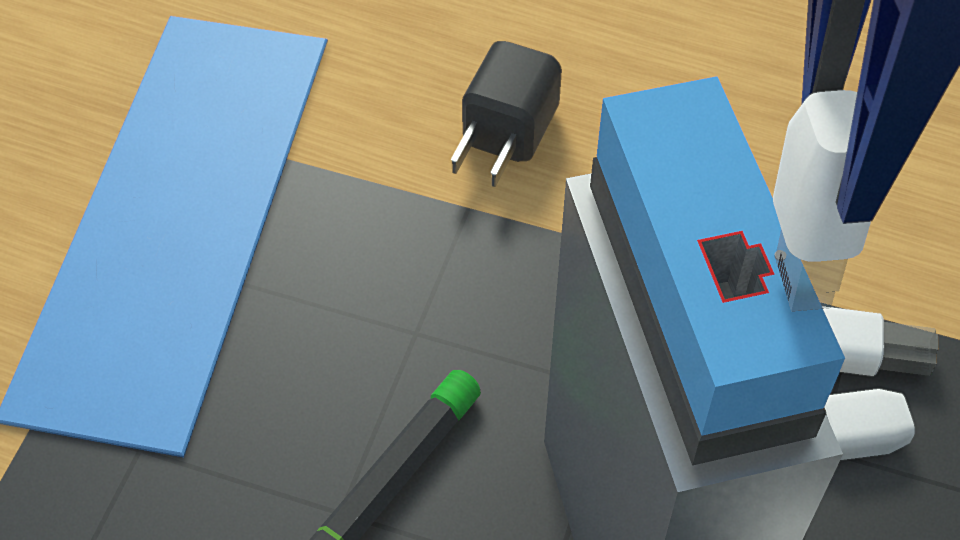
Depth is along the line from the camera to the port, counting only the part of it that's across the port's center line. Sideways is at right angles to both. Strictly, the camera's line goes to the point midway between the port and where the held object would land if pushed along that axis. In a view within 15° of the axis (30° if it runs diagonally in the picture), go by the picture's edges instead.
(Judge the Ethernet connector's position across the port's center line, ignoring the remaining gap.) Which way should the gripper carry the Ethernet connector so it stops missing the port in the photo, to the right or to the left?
It should carry it to the left.
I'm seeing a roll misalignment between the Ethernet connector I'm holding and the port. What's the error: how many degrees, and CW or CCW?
8.4° CW
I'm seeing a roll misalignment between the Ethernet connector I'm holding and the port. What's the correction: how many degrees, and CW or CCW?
8.4° CCW
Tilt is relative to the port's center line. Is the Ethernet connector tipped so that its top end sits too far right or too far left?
left
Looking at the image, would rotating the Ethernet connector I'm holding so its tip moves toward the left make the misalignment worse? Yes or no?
No
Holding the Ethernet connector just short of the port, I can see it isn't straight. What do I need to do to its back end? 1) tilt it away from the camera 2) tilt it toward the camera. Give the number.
2
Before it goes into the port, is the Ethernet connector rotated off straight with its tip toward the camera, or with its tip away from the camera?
It's rotated with its tip toward the camera.
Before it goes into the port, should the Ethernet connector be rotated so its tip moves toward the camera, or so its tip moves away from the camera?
It should be rotated so its tip moves away from the camera.
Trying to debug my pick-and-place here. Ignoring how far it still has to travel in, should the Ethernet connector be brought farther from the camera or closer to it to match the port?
Farther
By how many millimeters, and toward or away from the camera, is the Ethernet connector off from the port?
2.1 mm toward the camera.
